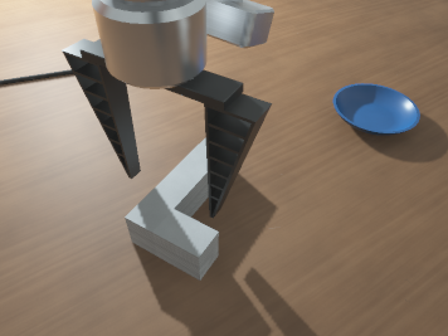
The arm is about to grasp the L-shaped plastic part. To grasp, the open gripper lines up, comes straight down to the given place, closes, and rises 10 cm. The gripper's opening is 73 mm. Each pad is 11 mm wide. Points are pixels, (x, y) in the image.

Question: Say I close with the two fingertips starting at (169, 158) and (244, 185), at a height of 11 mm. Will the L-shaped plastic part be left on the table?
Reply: No
